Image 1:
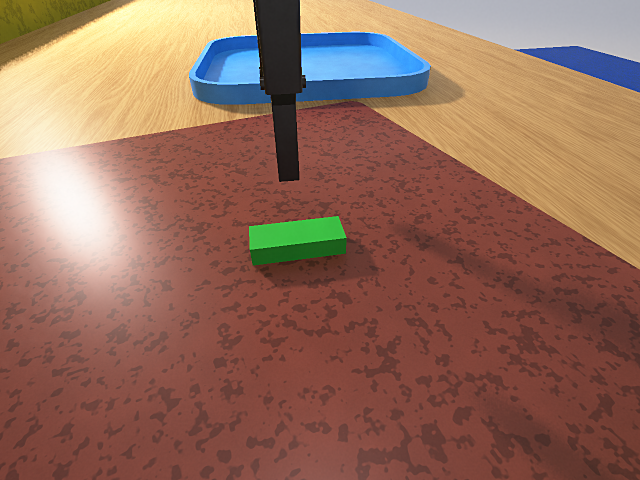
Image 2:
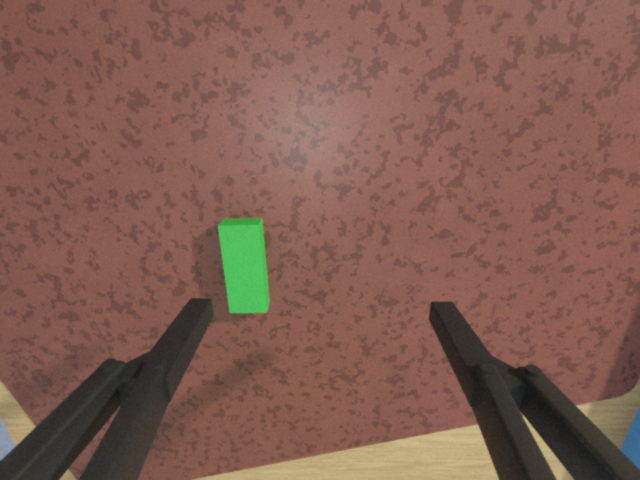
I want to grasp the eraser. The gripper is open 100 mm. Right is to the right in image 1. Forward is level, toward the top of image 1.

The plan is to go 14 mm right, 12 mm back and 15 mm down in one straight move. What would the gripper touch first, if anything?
Nothing
